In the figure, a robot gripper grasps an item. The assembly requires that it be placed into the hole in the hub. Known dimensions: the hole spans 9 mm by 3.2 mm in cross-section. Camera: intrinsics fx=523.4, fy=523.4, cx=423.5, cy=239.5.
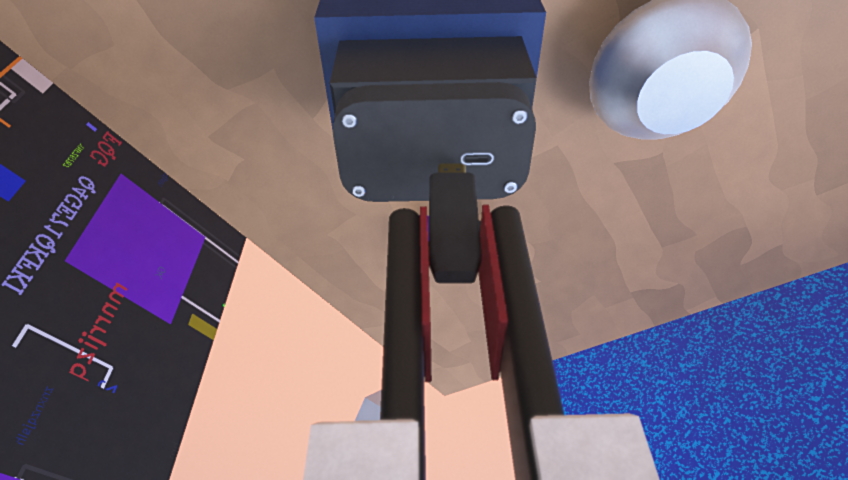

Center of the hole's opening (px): [477, 158]
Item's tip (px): [451, 166]
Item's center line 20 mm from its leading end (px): [453, 208]
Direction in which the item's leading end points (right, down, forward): [0.02, -0.69, 0.72]
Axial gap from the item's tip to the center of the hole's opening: 2.7 mm
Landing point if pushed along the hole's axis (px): [451, 160]
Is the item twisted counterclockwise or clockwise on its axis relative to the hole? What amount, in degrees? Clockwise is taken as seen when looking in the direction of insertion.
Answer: 0 degrees
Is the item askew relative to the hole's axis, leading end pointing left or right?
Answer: Right
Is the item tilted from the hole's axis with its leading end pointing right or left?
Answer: Right
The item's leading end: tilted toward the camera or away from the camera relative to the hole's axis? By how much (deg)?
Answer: Away, 1 degree
